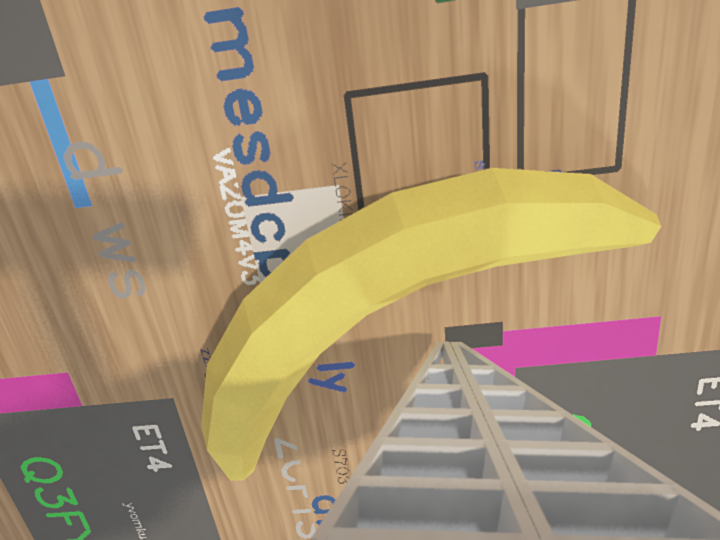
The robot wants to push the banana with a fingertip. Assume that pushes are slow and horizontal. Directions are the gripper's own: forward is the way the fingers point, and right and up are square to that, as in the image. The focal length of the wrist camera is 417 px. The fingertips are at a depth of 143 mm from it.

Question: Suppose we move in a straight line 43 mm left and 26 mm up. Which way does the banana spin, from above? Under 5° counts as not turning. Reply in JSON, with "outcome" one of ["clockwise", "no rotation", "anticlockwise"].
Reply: {"outcome": "anticlockwise"}

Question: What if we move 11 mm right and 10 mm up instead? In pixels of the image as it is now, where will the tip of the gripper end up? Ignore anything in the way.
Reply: [485, 321]

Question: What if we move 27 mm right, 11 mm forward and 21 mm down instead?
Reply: [510, 383]

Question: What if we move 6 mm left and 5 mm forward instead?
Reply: [431, 340]
